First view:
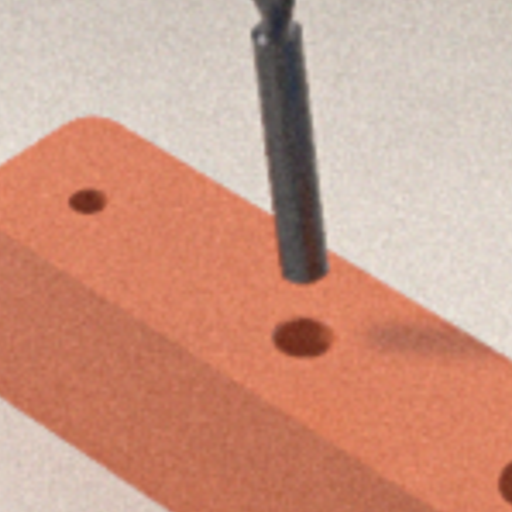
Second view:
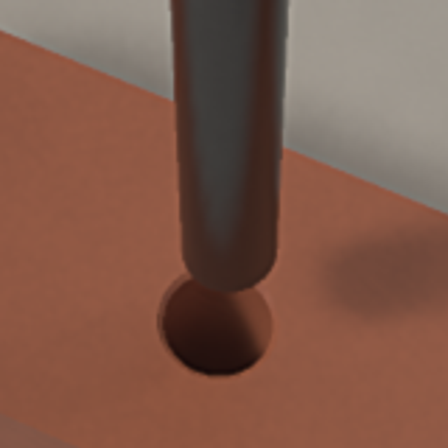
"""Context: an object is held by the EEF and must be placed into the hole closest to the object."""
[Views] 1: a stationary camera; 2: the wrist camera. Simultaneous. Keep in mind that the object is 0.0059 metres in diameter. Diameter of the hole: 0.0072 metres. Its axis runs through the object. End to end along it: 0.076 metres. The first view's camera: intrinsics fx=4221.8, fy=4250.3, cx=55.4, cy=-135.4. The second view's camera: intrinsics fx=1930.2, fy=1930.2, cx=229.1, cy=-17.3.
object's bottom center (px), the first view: (305, 273)
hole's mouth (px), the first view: (304, 336)
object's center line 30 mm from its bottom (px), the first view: (279, 58)
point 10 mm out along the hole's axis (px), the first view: (302, 271)
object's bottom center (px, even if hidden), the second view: (229, 252)
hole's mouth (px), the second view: (218, 321)
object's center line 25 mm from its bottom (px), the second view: (229, 30)
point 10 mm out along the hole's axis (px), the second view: (233, 260)
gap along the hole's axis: 8.7 mm
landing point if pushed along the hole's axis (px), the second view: (216, 305)
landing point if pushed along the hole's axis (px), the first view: (306, 330)

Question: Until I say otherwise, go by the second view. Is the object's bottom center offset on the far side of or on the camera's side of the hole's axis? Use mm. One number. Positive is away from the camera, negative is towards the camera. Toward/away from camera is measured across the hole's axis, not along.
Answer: 1.0

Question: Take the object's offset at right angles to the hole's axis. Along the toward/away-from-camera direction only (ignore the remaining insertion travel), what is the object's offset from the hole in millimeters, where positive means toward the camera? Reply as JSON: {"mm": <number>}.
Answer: {"mm": -1.0}

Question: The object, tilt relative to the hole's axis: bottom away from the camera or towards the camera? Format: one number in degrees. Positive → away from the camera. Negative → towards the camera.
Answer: -2

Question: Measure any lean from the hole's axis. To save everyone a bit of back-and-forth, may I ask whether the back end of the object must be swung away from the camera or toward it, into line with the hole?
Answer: Toward

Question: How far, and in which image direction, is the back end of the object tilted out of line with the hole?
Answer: 6° to the left

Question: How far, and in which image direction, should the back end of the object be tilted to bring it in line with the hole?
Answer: 6° to the right
